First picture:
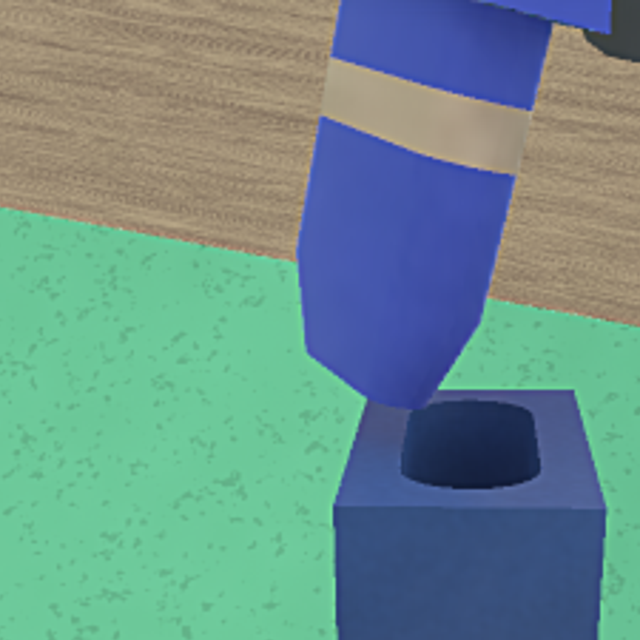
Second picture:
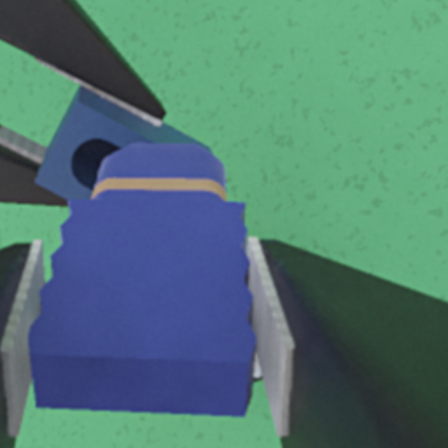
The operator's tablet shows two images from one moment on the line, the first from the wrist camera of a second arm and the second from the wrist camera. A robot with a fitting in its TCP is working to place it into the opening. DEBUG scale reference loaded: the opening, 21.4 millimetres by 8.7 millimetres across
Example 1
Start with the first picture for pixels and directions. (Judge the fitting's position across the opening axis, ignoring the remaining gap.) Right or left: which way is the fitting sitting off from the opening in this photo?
left
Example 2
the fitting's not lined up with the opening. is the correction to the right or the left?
to the right
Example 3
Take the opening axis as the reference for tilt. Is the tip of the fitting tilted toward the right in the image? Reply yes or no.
no
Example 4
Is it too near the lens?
No
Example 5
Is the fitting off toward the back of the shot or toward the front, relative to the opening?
Toward the back
